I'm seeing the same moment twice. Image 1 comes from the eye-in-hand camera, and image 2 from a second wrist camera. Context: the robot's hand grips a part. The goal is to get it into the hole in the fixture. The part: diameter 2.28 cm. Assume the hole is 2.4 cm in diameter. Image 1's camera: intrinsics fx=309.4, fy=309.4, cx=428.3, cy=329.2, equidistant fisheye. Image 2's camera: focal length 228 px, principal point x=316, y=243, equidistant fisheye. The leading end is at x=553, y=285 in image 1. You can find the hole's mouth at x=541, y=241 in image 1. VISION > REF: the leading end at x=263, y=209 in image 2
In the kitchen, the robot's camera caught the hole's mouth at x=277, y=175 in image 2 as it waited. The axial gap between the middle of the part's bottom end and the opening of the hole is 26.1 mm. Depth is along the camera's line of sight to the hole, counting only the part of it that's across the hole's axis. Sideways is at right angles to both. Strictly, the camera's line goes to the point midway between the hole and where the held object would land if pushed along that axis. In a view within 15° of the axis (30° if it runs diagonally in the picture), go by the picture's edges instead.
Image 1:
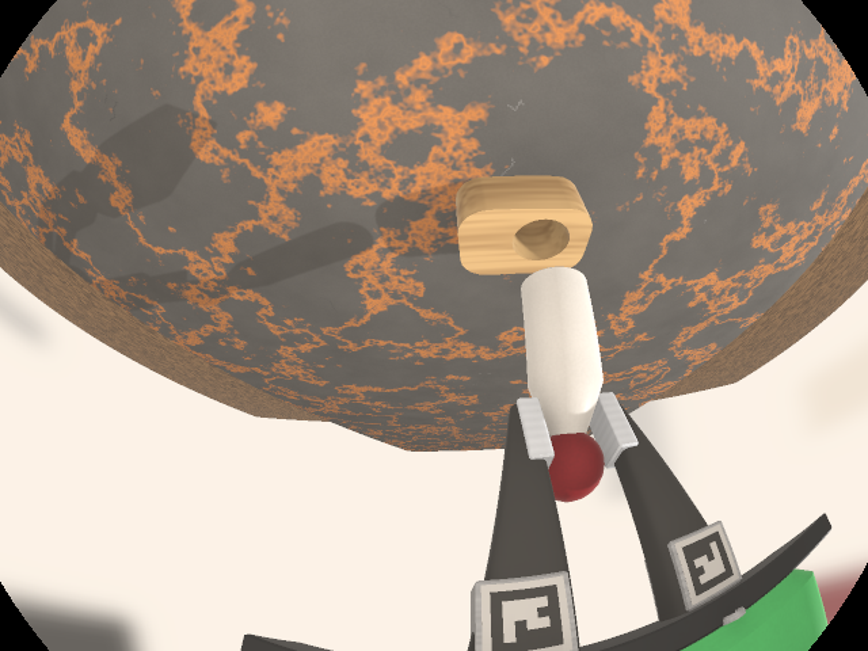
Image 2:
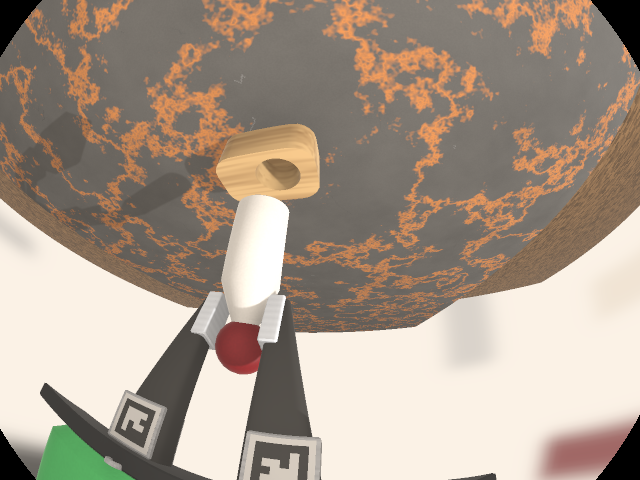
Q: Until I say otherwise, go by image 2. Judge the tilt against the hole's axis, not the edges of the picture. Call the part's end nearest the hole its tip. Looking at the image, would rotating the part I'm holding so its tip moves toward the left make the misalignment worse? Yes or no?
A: No

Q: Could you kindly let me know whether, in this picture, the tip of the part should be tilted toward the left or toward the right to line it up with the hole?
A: The tip should be tilted toward the left.

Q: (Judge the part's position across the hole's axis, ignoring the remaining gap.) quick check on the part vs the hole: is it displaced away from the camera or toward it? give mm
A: toward the camera, 4.7 mm

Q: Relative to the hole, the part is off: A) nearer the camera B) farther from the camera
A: A

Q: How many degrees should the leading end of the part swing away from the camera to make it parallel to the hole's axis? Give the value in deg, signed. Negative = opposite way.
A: 4
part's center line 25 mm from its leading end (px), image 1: x=563, y=356
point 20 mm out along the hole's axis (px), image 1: x=551, y=281
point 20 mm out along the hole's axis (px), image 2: x=272, y=205
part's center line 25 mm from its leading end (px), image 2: x=253, y=263
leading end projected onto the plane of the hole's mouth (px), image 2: x=271, y=168
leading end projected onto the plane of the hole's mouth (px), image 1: x=539, y=230

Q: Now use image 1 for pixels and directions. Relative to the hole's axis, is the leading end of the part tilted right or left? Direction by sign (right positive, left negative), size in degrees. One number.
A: 4
